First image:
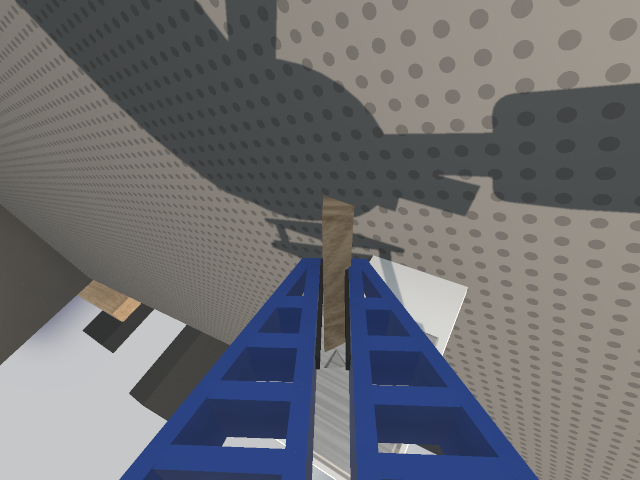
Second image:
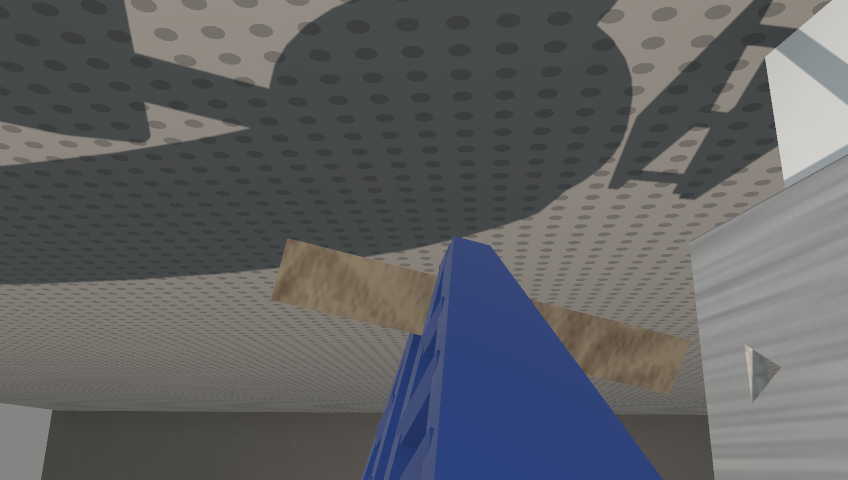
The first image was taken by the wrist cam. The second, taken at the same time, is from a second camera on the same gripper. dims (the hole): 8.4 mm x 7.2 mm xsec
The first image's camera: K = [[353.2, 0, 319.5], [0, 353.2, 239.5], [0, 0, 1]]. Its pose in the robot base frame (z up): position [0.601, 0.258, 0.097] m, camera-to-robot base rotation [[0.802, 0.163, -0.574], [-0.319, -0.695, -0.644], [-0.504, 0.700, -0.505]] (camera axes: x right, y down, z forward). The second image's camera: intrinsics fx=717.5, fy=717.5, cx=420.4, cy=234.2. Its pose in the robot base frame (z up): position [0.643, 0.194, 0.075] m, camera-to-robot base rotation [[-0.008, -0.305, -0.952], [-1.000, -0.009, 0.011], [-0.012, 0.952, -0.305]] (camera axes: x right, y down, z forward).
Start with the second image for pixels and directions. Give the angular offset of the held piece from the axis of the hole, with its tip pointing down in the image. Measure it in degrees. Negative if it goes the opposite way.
+11
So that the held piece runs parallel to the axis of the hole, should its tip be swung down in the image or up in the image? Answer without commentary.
Up
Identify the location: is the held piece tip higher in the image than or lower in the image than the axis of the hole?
Higher
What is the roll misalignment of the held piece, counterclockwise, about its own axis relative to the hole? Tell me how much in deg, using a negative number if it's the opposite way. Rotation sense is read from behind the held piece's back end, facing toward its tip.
+29
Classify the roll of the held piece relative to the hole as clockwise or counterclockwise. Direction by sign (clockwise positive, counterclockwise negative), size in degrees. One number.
-29
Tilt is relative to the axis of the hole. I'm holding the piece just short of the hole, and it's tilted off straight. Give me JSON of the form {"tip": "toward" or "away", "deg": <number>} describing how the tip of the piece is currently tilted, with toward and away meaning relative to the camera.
{"tip": "away", "deg": 3}
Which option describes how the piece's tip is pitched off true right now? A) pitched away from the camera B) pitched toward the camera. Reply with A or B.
A
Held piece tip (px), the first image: (331, 341)
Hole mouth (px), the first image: (335, 360)
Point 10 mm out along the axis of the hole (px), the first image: (331, 348)
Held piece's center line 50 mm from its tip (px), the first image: (333, 219)
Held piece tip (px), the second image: (672, 360)
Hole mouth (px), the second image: (758, 371)
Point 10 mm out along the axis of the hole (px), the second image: (691, 369)
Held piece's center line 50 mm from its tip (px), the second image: (311, 271)
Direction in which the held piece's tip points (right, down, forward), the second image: [0.95, 0.25, 0.17]
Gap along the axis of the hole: 12.8 mm
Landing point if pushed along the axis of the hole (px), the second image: (757, 363)
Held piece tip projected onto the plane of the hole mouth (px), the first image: (337, 358)
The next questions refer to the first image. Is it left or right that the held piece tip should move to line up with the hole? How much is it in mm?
Left, 0.8 mm
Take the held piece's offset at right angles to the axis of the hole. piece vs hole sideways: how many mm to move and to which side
0.8 mm, left
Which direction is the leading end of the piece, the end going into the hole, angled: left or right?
left
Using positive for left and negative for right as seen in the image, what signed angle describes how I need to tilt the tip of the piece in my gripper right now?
-10°
